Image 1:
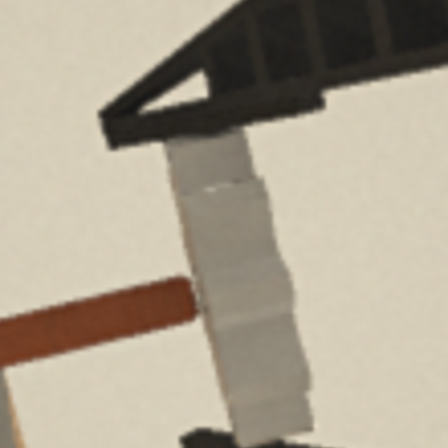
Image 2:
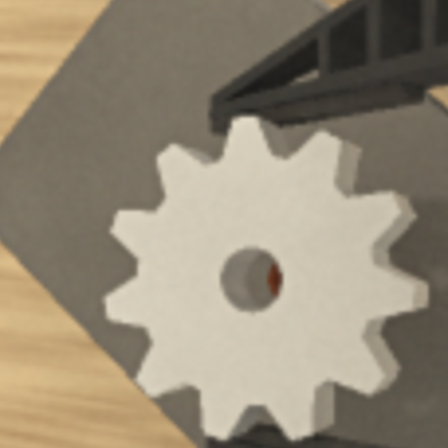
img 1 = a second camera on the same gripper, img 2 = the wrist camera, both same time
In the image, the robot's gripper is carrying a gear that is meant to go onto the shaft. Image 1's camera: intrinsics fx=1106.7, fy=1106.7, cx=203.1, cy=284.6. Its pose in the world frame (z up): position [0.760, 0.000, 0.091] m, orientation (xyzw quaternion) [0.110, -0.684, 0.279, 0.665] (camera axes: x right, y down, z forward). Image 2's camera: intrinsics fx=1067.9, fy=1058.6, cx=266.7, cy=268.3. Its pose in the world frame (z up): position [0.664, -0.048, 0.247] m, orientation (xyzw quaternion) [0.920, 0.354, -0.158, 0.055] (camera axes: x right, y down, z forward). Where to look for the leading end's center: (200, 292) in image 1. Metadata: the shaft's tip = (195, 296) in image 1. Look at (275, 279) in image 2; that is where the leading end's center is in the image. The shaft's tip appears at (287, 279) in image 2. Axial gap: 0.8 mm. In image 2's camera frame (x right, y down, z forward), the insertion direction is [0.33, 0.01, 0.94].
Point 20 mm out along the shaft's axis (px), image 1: (332, 262)
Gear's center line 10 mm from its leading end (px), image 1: (268, 275)
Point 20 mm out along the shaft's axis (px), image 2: (240, 279)
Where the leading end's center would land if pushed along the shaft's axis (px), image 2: (277, 279)
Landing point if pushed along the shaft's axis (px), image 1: (194, 293)
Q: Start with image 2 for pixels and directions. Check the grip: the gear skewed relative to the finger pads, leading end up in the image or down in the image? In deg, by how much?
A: 0°
